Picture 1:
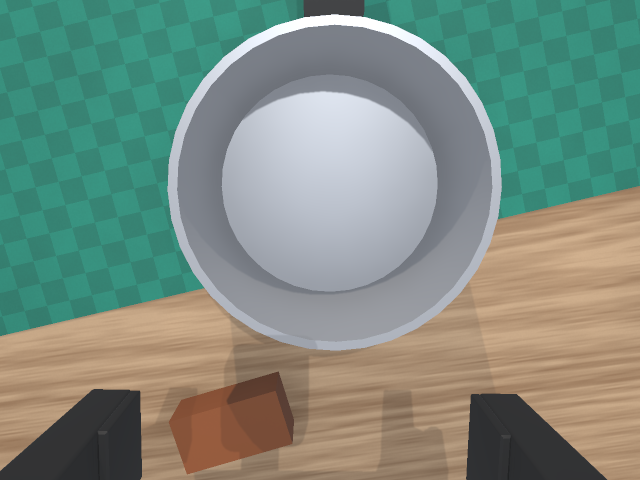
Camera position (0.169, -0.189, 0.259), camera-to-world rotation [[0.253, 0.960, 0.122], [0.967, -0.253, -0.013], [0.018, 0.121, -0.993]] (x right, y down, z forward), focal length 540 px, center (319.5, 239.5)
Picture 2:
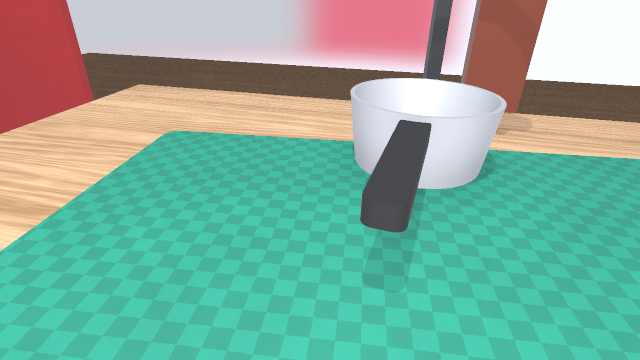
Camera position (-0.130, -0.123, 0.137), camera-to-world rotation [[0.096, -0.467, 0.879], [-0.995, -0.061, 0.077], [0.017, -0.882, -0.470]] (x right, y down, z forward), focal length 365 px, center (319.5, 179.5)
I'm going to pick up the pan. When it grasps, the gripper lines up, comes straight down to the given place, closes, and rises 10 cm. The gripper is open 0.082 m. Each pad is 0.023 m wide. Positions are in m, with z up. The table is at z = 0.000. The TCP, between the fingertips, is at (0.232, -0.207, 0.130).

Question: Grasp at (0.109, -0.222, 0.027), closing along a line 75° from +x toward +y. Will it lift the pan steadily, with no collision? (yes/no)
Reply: no
